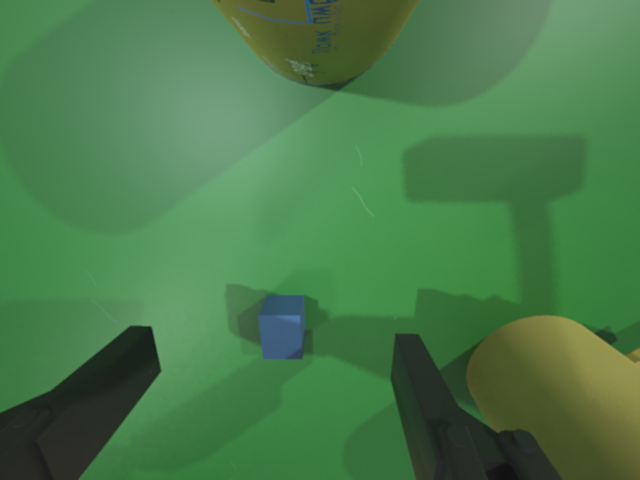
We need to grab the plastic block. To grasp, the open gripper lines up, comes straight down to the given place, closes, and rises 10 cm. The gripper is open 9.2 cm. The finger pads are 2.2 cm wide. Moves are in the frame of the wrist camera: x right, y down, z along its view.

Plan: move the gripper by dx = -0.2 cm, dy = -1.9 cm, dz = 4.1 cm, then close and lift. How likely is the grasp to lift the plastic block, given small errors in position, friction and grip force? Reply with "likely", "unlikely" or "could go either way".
could go either way

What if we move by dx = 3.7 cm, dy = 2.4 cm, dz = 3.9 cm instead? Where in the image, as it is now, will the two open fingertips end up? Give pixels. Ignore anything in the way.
(269, 366) and (444, 372)

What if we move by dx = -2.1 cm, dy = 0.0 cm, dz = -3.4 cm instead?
(6, 399) and (345, 412)

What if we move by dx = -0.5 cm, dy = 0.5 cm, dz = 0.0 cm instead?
(143, 362) and (378, 370)
